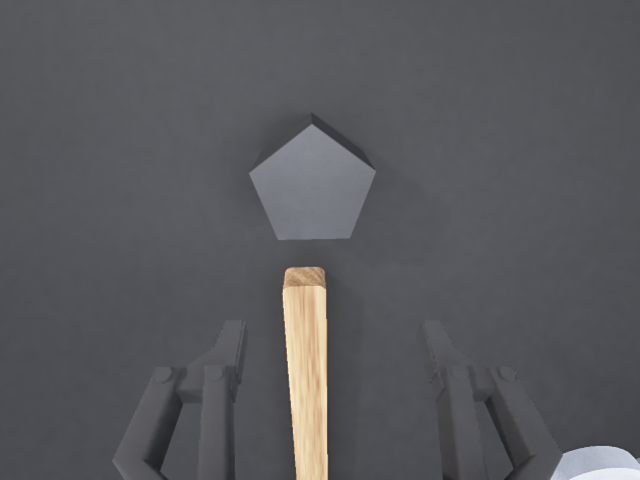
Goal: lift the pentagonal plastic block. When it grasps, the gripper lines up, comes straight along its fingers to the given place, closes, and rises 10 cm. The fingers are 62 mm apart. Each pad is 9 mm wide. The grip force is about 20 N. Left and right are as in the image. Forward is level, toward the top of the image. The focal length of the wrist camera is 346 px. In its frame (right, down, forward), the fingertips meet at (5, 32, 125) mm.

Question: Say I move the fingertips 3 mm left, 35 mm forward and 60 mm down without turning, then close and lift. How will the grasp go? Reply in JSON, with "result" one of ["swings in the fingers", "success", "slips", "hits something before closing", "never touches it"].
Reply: {"result": "success"}

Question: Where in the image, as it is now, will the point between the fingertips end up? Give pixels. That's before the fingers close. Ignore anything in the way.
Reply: (320, 184)

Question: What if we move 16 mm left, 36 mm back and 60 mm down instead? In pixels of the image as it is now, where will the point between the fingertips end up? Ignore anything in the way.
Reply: (296, 306)

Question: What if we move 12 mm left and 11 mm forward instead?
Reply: (299, 302)

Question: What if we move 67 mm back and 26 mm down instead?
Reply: (328, 395)

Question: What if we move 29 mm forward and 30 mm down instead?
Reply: (330, 222)

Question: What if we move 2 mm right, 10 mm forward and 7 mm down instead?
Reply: (338, 295)

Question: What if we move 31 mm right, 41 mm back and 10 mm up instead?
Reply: (412, 425)
